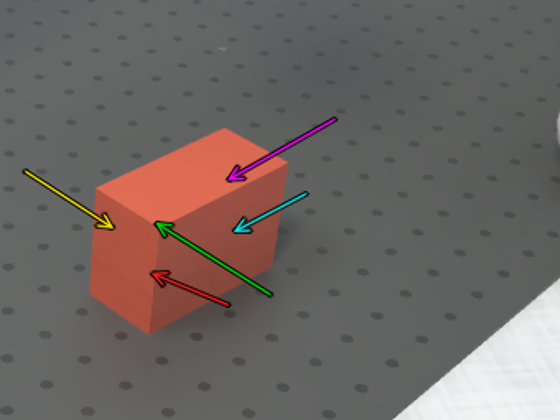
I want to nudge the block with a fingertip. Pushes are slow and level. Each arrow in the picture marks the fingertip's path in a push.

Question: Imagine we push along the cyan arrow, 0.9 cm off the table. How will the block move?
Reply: It slides along with almost no turn.
